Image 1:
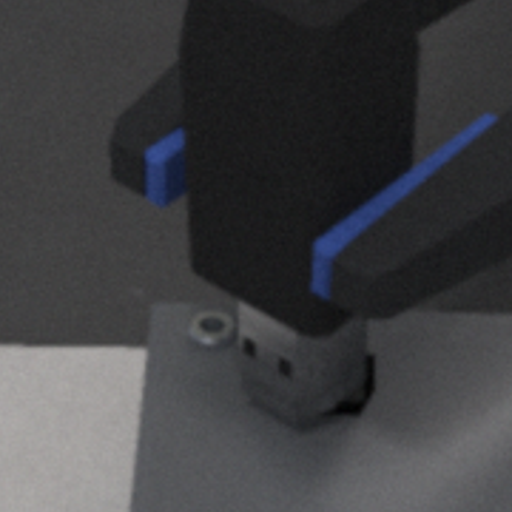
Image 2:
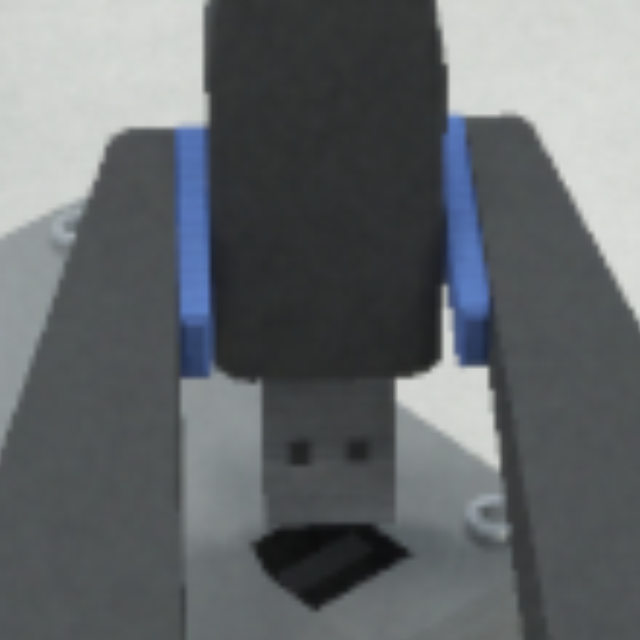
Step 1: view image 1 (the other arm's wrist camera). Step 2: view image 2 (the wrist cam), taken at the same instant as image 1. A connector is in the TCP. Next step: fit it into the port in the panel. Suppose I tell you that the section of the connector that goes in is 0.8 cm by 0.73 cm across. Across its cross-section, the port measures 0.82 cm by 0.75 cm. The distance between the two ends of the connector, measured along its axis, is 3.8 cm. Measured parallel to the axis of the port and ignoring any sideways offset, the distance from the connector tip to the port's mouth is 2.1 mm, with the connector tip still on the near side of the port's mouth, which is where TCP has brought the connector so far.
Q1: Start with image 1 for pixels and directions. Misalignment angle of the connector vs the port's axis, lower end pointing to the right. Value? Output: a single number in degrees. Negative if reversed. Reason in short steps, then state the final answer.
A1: Lower end at (297, 383)
30 mm back along its center line: (298, 68)
If it were straight, that would be at (317, 58)
The difference has a component of 17.8 px to the left
At about 14.78 px/mm, that's 17.8 / 14.78 = 1.2 mm
Its rear end leans asin(1.2 / 30) = 2° that way, so its lower end points to the right
Answer: 2

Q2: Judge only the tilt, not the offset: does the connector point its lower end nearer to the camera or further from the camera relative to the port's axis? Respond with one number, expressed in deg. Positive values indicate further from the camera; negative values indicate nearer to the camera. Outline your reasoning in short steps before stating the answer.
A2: Lower end at (297, 383)
30 mm back along its center line: (298, 68)
If it were straight, that would be at (317, 58)
The difference has a component of 10.2 px nearer to the camera
At about 8.37 px/mm, that's 10.2 / 8.37 = 1.2 mm
Its rear end leans asin(1.2 / 30) = 2° that way, so its lower end points further from the camera
Answer: 2

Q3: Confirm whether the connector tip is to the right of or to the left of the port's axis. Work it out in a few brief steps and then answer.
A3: Lower end at (297, 383), port at (324, 383)
Gap along the axis ≈ 2.1 mm
Pushed straight in, it lands at (296, 402)
Its miss has a component of 27.4 px to the left
Scale that way ≈ 12.31 px/mm
Offset = 27.4 / 12.31 = 2.2 mm
Answer: Left

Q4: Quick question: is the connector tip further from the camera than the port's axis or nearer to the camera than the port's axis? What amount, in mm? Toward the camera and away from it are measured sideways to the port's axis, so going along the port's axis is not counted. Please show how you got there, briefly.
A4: Image 1: lower end at (297, 383), port at (324, 383)
Image 2: lower end at (326, 492), port at (324, 553)
Let g be the gap along the axis, d the offset away from image 1's camera, and s the offset to the right in image 1
s ≈ -2.2 mm
In image 1 it looks -0.2 mm out along the axis: 0.74 g + 0.68 d + 0.01 s = -0.2
In image 2 it looks 3.8 mm out along the axis: 0.76 g - 0.51 d - 0.4 s = 3.8
Solving: g = 2.1 mm, d = -2.6 mm
Answer: Nearer, 2.6 mm

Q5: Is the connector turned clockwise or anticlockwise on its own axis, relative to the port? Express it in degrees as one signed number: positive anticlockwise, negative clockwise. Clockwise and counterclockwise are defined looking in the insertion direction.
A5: -38

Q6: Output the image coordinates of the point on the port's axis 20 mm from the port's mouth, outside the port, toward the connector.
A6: (340, 183)

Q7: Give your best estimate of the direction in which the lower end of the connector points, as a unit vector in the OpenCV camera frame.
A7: [0.06, 0.63, 0.77]

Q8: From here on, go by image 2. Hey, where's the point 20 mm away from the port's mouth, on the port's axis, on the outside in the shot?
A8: (320, 290)

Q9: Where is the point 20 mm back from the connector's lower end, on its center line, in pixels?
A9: (324, 218)

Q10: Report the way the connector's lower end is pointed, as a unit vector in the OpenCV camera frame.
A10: [0.04, 0.83, 0.55]

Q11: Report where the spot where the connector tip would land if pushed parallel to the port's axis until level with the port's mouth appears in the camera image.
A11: (326, 518)
